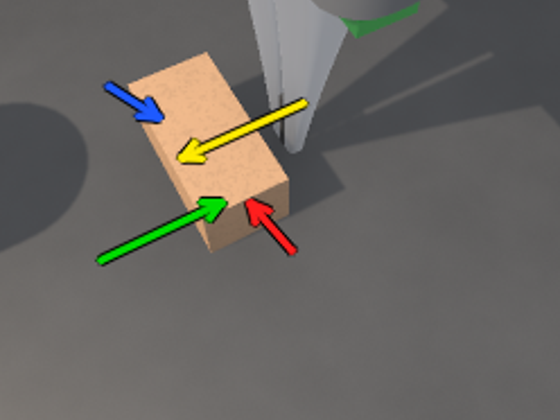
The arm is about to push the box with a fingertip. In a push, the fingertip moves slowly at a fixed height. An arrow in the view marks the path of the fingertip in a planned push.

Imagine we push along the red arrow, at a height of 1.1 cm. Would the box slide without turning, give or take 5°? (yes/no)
yes
